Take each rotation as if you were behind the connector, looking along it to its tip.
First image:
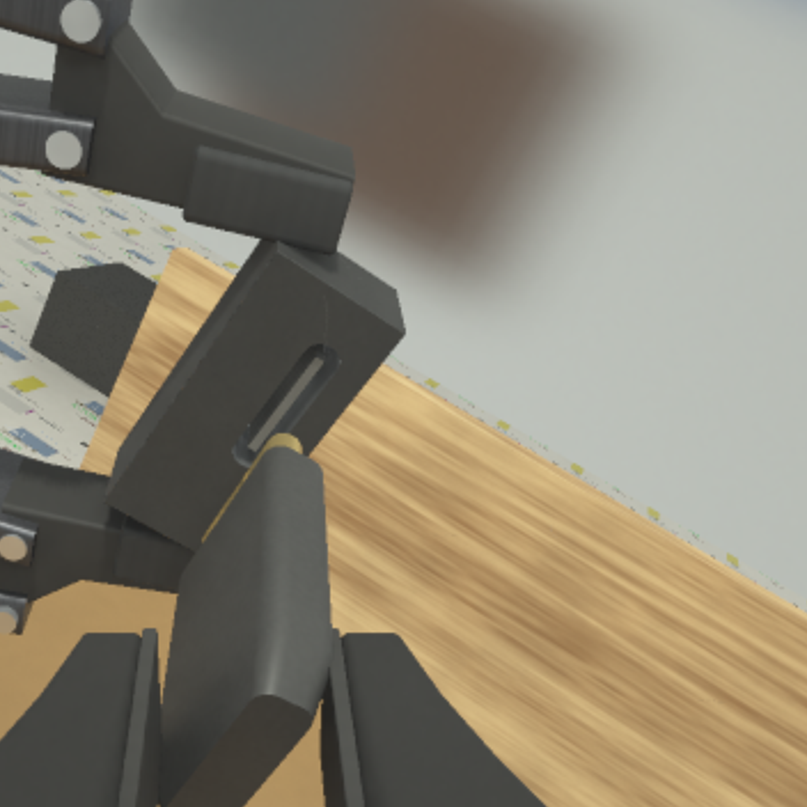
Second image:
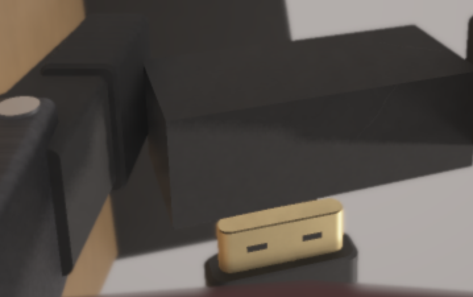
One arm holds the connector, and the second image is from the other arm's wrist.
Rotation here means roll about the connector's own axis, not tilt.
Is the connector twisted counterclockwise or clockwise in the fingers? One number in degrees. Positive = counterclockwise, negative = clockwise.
-30.0
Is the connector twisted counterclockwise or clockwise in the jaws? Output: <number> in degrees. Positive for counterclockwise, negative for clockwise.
-30.0
